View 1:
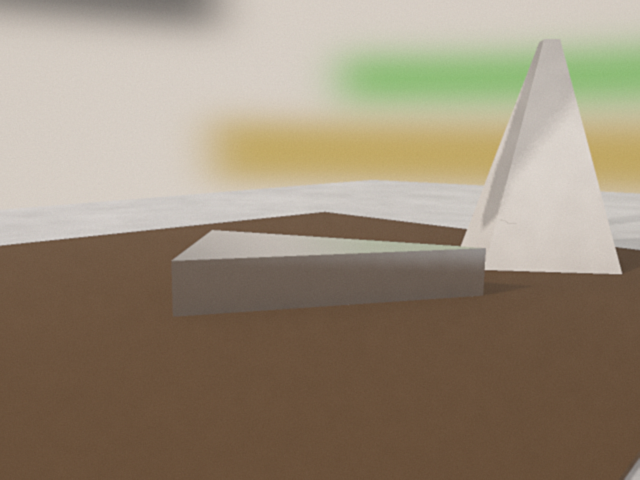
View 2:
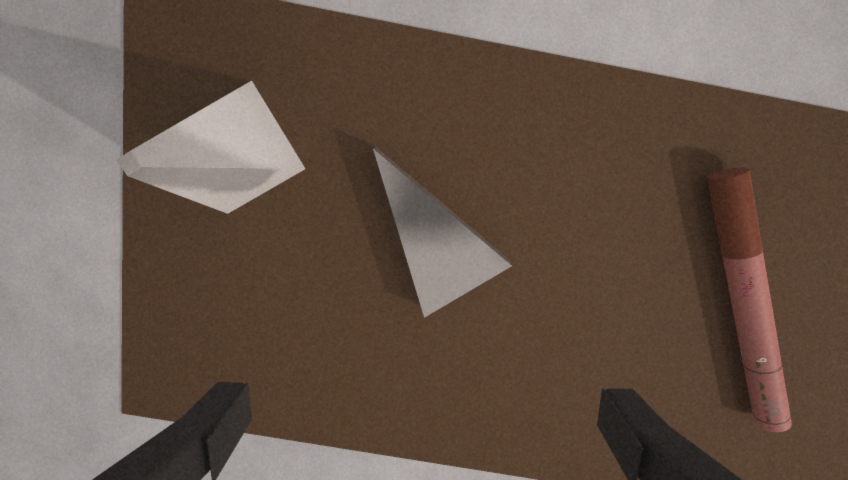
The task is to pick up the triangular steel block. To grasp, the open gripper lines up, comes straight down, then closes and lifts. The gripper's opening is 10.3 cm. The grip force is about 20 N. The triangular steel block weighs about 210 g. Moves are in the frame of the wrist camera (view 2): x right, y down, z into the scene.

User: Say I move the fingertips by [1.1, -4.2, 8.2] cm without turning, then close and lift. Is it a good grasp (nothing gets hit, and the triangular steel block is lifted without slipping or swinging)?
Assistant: Yes.

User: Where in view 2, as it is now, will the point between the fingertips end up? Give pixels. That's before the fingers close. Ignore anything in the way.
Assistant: [447, 253]
